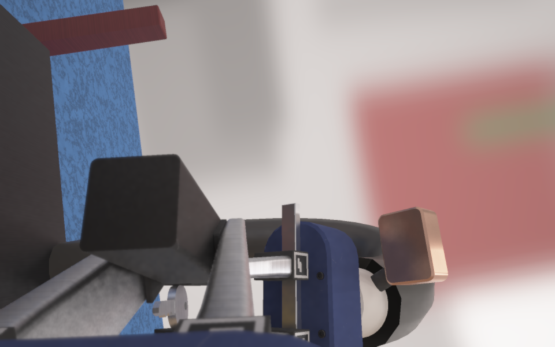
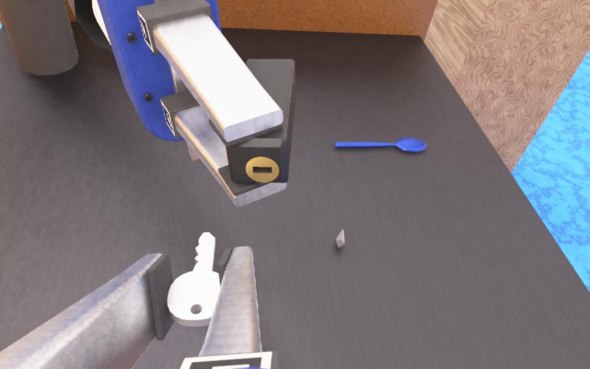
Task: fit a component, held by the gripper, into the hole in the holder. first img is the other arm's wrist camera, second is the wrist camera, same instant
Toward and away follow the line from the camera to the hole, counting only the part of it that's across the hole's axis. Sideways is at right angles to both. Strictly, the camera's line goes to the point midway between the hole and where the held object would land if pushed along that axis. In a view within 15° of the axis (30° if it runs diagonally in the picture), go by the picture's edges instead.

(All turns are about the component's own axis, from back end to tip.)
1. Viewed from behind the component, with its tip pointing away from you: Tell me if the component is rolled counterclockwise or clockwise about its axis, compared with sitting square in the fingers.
Clockwise

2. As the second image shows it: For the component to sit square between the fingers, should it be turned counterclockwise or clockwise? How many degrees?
Counterclockwise, 6 degrees
